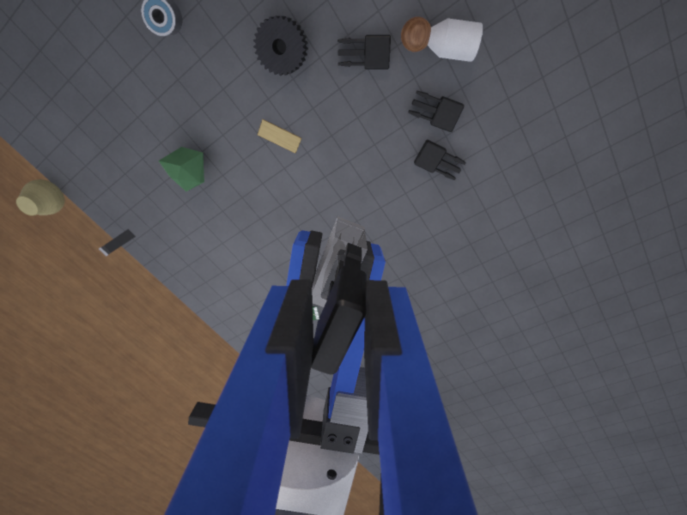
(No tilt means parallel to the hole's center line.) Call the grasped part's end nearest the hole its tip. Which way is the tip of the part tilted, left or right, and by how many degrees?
Right, 2 degrees

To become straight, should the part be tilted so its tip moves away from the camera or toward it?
It should be tilted so its tip moves away from the camera.

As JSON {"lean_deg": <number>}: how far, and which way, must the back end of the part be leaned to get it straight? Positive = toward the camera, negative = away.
{"lean_deg": 6}

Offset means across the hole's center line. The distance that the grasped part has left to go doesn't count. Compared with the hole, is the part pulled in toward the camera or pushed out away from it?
Pulled in

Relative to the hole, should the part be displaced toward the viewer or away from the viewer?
Away from the viewer

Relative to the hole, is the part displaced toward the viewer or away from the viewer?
Toward the viewer

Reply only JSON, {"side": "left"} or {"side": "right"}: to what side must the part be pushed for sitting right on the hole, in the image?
{"side": "left"}

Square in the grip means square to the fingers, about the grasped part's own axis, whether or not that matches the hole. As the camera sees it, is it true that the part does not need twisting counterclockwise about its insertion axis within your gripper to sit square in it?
No
